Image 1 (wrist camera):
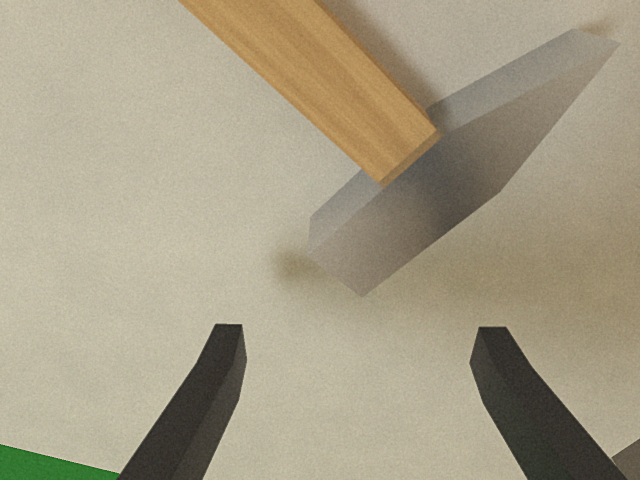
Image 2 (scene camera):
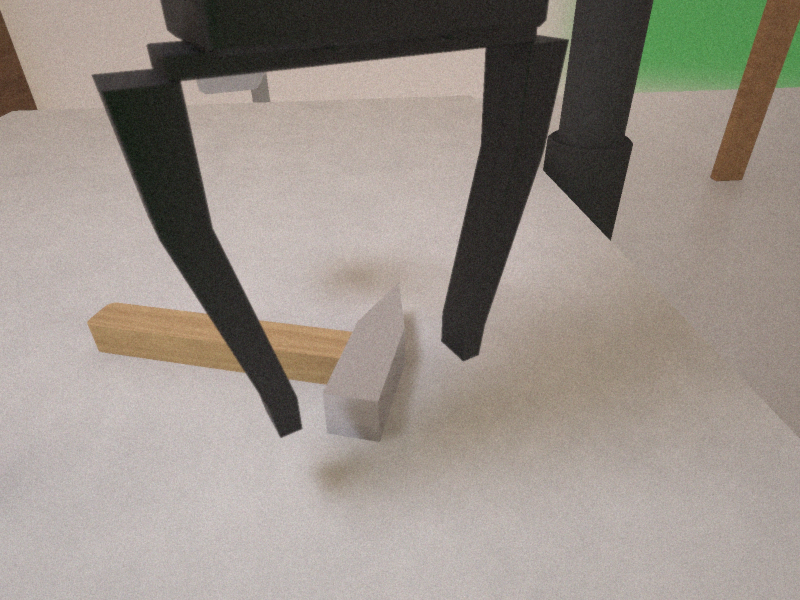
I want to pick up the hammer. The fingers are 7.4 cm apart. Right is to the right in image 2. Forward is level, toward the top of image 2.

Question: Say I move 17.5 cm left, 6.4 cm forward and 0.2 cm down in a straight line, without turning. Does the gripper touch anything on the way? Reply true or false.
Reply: false
